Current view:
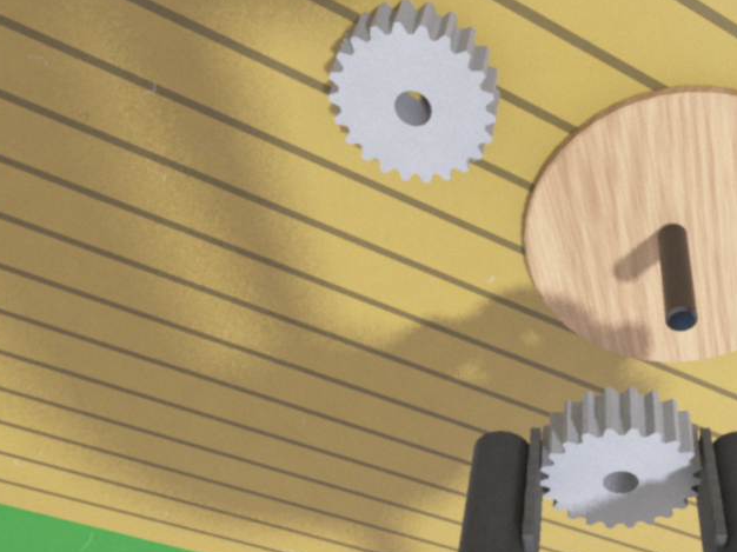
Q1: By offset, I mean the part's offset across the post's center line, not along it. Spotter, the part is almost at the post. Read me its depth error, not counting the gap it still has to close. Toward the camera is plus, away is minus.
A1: -11.9 mm

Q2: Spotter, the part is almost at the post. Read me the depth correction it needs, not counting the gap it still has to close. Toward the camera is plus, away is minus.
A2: +11.9 mm

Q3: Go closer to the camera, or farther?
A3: Closer.

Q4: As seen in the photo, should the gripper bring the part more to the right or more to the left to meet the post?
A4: It should bring it more to the right.

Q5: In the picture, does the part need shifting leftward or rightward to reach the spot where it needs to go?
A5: It needs shifting rightward.
